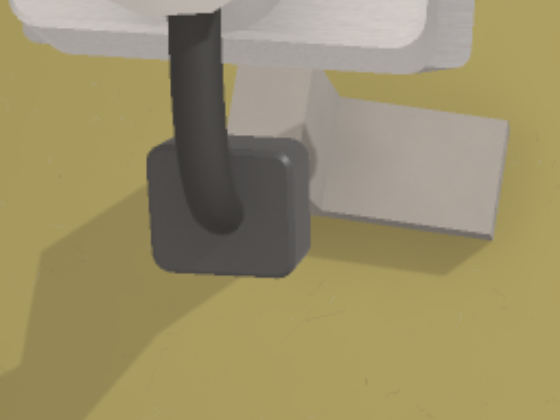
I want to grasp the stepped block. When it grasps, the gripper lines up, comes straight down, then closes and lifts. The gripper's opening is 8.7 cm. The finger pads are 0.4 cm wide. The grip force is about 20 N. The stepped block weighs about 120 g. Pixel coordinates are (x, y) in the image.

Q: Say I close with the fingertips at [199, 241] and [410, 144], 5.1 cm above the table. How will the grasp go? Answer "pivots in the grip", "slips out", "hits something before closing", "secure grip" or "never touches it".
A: slips out
